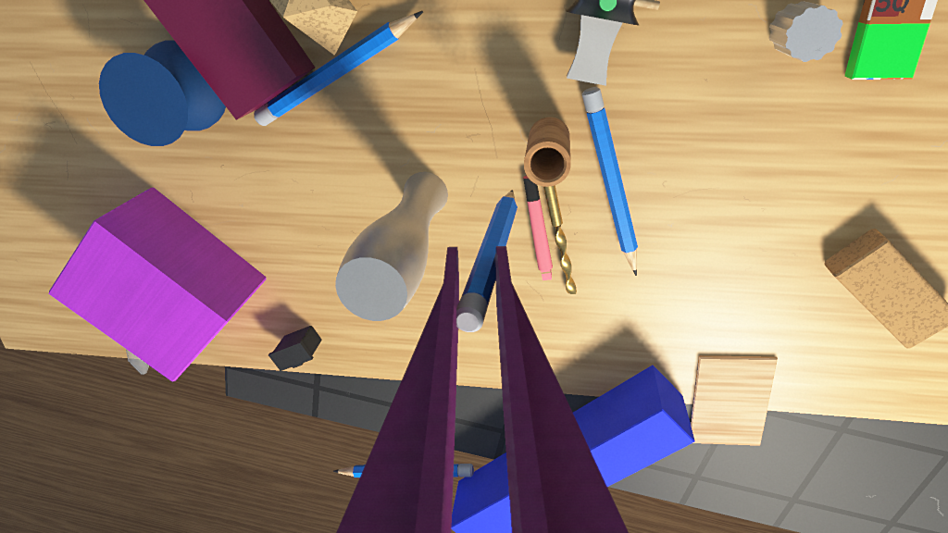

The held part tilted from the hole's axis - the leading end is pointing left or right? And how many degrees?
right, 3°

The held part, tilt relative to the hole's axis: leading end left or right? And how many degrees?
right, 3°

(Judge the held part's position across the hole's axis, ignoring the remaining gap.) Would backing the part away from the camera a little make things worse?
Yes

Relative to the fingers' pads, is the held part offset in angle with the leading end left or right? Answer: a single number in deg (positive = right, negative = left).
11

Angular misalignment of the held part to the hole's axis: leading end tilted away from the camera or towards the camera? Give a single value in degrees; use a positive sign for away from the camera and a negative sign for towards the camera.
-1
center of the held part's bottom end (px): [512, 190]
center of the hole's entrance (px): [547, 164]
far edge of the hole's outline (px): [544, 180]
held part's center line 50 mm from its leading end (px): [491, 251]
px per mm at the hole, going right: 2.7
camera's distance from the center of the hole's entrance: 22.3 cm
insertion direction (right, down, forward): [0.13, -0.47, 0.87]
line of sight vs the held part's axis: 22°
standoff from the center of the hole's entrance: 4.7 mm
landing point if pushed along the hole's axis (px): [513, 186]
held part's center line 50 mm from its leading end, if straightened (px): [499, 250]
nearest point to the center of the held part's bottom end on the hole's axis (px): [546, 168]
